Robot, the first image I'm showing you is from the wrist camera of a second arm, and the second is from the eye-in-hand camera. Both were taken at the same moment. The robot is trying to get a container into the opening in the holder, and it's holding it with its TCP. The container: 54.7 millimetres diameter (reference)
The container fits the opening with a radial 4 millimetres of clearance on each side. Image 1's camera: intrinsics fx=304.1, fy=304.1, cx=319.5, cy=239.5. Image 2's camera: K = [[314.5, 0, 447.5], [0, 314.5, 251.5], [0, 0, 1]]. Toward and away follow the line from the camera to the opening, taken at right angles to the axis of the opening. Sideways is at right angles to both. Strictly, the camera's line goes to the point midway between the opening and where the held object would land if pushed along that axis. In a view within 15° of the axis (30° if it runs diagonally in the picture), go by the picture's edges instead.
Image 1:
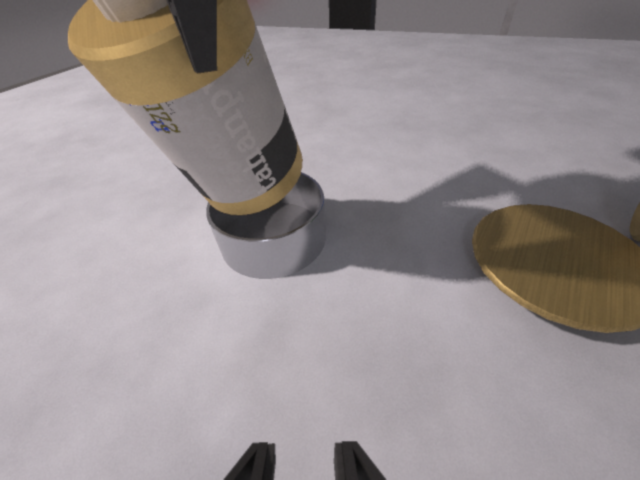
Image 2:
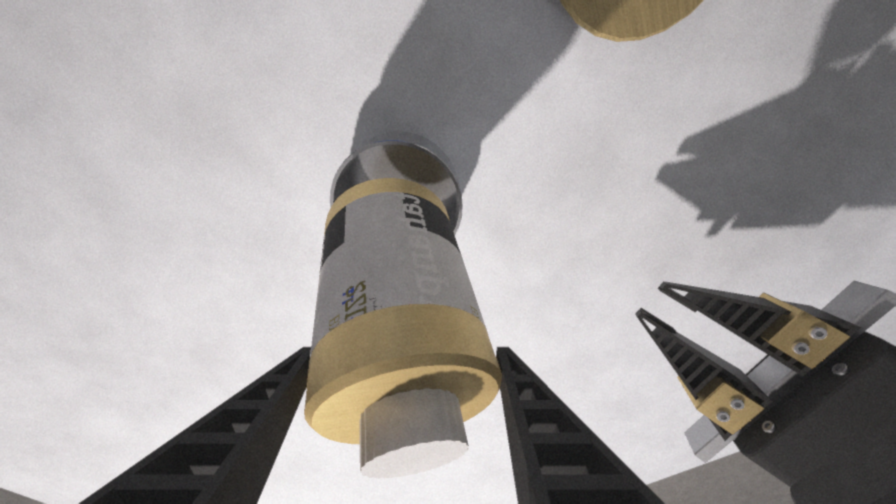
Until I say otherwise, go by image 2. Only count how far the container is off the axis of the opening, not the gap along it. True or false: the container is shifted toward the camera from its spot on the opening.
False
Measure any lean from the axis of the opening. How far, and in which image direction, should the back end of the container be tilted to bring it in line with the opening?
15° to the left
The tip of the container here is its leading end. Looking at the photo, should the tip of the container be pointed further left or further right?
It should be pointed further right.
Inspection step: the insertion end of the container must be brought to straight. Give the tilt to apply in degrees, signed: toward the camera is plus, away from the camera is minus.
-12°
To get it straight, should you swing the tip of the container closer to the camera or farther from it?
farther
